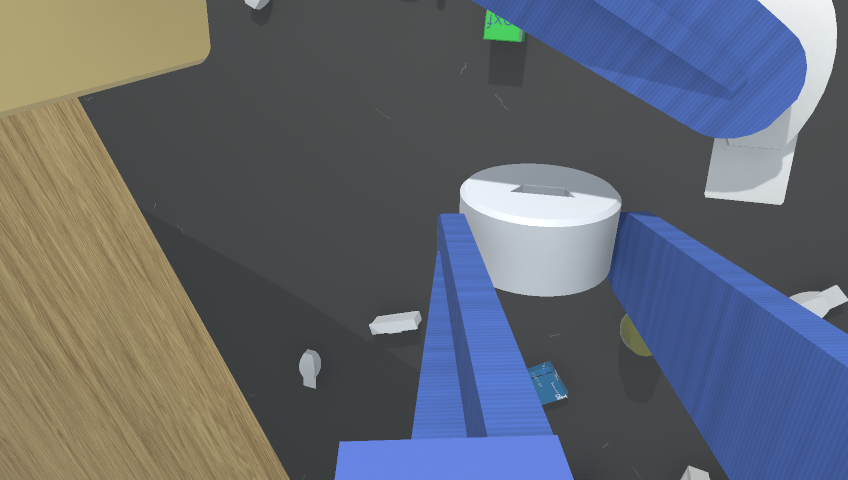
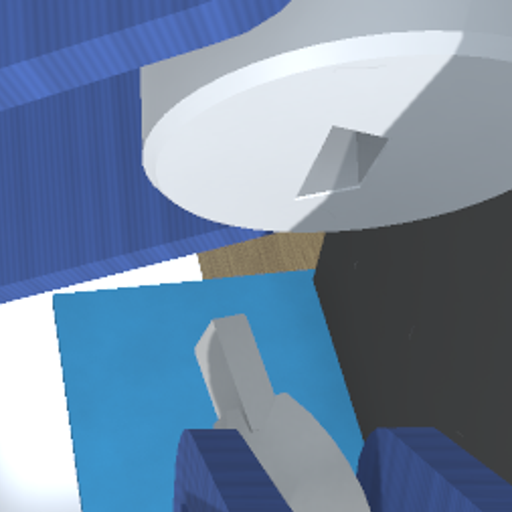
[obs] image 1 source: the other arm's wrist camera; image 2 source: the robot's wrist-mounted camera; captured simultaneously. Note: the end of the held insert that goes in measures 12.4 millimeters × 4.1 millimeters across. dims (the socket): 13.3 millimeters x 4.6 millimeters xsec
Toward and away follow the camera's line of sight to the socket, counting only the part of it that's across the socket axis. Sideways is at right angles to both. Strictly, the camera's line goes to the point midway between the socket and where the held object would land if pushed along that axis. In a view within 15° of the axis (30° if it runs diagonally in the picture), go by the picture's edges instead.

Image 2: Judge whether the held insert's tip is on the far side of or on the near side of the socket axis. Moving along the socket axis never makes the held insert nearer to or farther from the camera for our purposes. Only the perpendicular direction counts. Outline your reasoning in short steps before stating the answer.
Image 2: tip at (219, 329), socket at (343, 165)
Image 1: tip at (739, 200), socket at (543, 190)
Let g be the gap along the axis, d the offset away from image 2's camera, and s the offset to the right in image 2
s ≈ -11.5 mm
In image 2 it looks 15.5 mm out along the axis: 0.92 g + 0.38 d + 0.03 s = 15.5
In image 1 it looks 34.4 mm across the axis (right is positive): 0.99 d - 0.16 s = 34.4
Solving: g = 3.6 mm, d = 32.9 mm
Final answer: far side
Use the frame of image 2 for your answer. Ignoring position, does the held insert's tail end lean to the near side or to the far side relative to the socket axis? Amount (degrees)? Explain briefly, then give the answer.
If it were straight, the held insert would be seen about 75° from end-on
It's seen about 79° from end-on
Its tail end leans 79 - 75 = 4° to the far side, so its tip points to the near side
Final answer: far side, 4 degrees
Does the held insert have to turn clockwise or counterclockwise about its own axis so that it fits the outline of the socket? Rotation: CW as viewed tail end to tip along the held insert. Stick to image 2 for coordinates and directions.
counterclockwise
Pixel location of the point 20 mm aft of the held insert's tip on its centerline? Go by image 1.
(762, 84)
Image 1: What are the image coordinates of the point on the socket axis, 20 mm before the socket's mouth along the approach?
(553, 91)
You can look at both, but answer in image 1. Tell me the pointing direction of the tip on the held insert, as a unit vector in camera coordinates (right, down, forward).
[-0.09, 0.98, 0.18]
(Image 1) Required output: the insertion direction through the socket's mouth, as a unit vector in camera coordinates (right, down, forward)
[0.01, 0.89, 0.46]
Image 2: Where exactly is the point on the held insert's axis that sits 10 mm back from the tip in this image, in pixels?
(250, 414)
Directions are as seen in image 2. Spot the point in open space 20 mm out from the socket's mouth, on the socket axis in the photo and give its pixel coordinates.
(355, 421)
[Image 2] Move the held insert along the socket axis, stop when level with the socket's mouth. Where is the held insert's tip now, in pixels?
(218, 298)
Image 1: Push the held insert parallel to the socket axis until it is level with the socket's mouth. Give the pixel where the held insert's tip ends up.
(734, 217)
